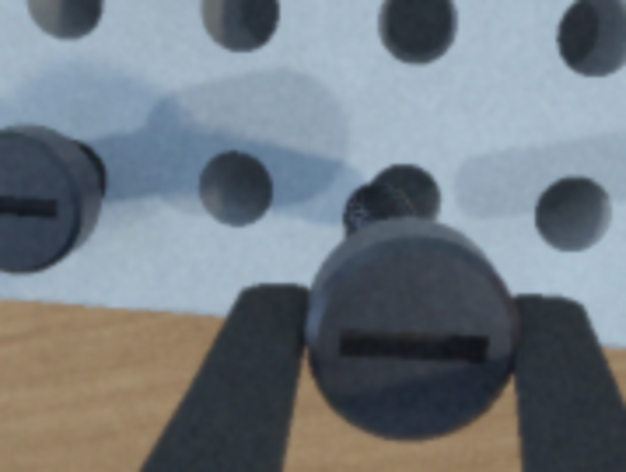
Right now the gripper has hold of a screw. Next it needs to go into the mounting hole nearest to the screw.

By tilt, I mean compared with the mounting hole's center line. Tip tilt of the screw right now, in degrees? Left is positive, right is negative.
+5°
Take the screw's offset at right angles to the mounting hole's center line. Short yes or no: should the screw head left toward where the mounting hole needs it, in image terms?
No
